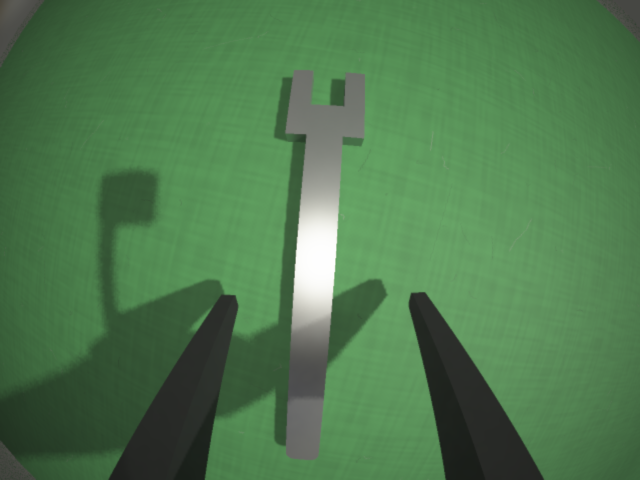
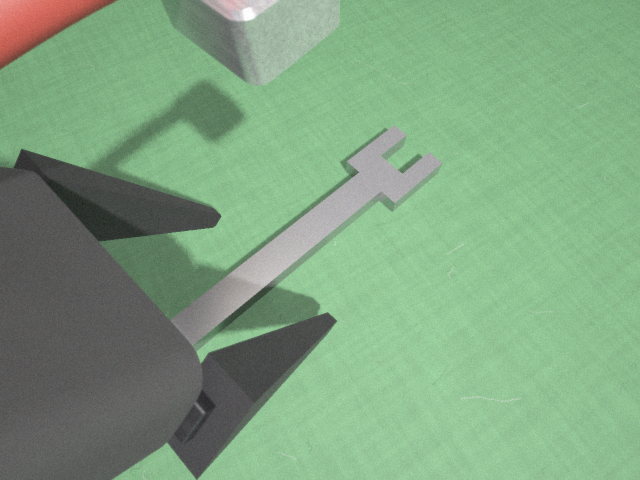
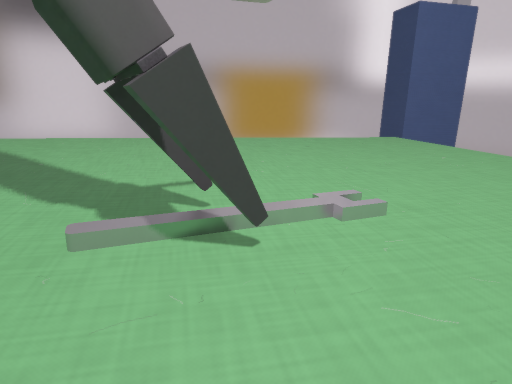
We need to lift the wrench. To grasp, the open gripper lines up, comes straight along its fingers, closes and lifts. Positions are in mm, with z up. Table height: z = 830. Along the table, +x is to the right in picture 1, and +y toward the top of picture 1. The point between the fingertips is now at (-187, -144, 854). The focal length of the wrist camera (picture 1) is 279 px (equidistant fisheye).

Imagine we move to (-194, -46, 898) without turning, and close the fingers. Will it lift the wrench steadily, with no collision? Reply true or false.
false

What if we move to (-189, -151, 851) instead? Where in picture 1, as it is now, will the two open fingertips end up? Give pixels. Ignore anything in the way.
(234, 310) and (403, 308)
